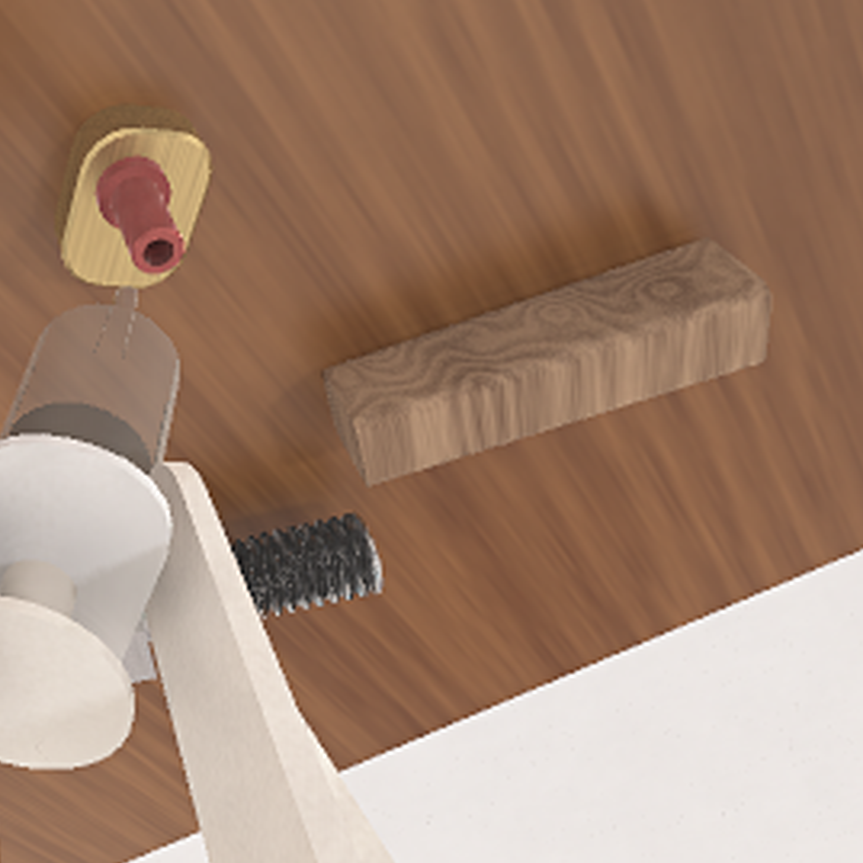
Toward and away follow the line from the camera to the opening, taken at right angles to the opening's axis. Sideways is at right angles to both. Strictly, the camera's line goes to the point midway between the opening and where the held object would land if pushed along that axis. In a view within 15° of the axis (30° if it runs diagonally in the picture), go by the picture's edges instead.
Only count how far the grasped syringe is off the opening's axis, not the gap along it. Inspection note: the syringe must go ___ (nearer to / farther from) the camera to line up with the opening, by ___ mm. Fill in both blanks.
Nearer to, 2.4 mm

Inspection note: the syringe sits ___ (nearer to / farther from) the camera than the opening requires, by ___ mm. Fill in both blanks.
Farther from, 2.4 mm

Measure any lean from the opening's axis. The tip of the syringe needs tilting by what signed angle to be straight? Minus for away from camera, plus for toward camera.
+9°

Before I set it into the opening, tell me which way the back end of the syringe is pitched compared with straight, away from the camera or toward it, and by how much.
Toward the camera by 9°

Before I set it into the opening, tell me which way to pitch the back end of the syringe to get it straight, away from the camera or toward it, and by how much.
Away from the camera by 9°

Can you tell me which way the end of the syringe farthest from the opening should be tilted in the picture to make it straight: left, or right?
Right

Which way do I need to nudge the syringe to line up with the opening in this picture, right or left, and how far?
Right, 6.9 mm

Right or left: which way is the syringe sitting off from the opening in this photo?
left

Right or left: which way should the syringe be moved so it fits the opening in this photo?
right
